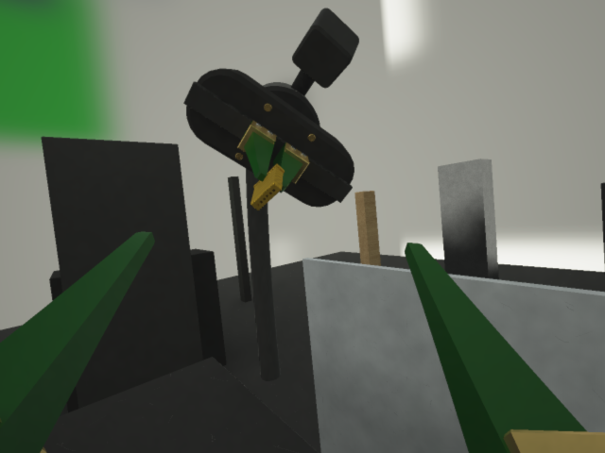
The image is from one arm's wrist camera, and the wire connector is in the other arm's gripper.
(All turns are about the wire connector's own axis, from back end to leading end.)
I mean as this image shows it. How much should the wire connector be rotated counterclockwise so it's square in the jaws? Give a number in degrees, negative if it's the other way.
12
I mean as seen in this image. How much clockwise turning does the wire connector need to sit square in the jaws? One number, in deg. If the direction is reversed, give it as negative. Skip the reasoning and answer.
-12
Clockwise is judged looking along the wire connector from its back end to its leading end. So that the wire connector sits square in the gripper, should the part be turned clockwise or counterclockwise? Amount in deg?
12 degrees clockwise
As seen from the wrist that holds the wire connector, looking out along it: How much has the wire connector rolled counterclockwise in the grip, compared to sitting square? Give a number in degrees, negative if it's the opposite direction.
12
